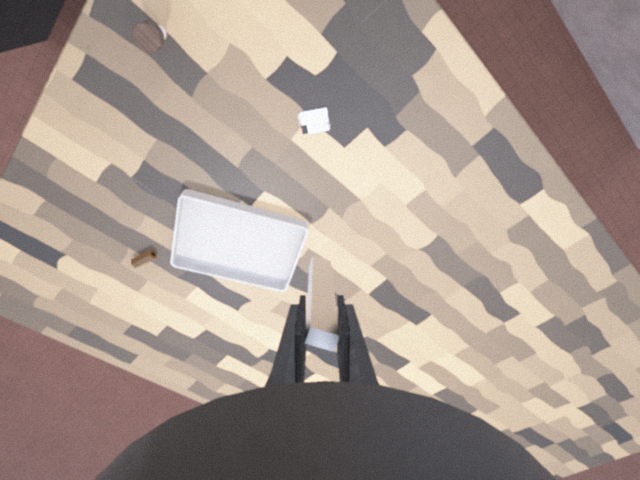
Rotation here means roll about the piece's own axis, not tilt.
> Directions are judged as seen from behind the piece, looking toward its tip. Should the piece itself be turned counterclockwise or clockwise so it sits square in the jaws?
Counterclockwise
